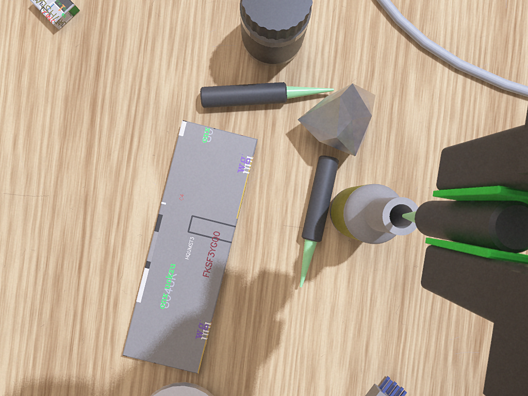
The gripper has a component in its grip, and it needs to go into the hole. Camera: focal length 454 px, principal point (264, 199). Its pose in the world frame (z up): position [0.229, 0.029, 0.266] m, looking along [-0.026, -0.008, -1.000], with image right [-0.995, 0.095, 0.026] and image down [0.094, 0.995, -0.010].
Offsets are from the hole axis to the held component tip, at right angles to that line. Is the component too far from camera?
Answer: No
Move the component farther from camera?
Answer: Yes
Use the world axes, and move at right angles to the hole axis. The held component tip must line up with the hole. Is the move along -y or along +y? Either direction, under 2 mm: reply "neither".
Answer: neither
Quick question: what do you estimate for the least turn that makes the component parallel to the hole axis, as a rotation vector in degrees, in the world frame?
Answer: [0, 0, 0]
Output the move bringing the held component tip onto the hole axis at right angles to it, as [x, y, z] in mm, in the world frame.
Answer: [-1.2, 0.4, 0.0]
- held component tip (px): (403, 215)
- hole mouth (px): (401, 216)
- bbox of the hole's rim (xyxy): [389, 204, 413, 228]
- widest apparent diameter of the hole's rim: 24 px
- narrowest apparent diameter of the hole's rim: 24 px
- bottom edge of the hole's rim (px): (400, 228)
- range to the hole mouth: 19.2 cm
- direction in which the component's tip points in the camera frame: [-0.02, 0.00, 1.00]
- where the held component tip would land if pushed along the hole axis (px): (398, 215)
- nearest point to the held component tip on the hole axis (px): (406, 216)
